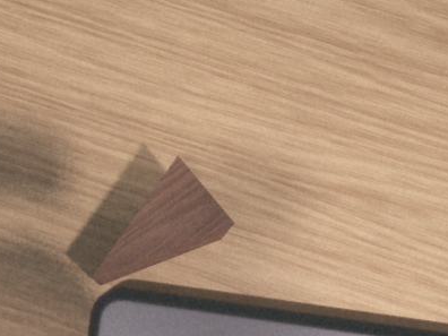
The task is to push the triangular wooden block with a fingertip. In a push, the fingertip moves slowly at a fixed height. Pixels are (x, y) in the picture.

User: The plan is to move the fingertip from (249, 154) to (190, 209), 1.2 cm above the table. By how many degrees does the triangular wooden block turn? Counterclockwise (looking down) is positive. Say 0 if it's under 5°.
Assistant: 0
